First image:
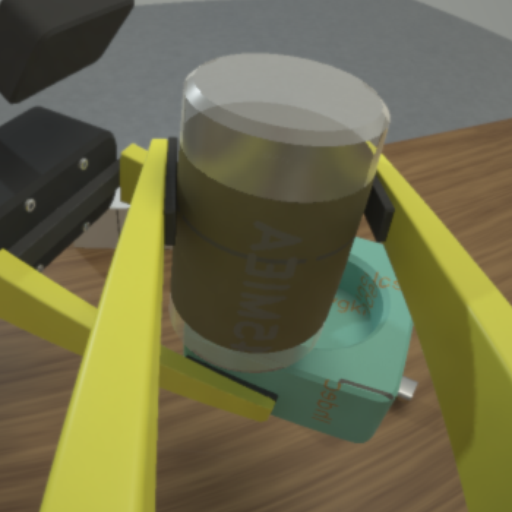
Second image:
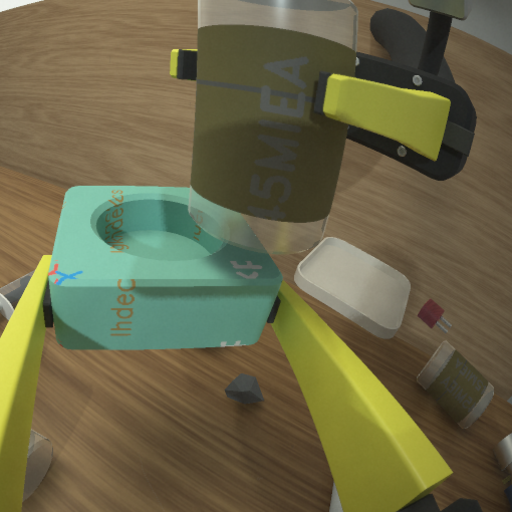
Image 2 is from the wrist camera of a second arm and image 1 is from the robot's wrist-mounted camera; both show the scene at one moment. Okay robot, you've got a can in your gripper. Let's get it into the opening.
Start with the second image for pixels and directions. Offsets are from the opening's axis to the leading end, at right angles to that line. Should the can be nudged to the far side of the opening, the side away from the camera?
Yes

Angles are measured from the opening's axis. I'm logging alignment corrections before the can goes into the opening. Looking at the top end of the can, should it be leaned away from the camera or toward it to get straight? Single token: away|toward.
toward

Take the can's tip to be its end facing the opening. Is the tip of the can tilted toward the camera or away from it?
toward

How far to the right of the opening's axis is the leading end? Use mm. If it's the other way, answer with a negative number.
31

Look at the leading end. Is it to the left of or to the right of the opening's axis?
Right

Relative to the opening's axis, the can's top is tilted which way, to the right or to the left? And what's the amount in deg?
2° left

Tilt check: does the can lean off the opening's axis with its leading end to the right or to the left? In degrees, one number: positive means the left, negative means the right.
-2
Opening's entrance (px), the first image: (319, 291)
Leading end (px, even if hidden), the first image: (245, 314)
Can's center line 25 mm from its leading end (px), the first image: (259, 249)
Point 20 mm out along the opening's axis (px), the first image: (330, 246)
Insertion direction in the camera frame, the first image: [-0.01, 0.86, 0.51]
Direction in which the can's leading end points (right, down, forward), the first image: [-0.07, 0.85, 0.52]
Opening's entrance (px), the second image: (161, 220)
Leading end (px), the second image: (255, 221)
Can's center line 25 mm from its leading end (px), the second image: (268, 144)
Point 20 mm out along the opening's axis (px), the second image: (166, 167)
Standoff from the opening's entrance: 9 mm
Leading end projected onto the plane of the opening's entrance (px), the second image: (249, 246)
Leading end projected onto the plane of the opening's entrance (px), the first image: (243, 334)
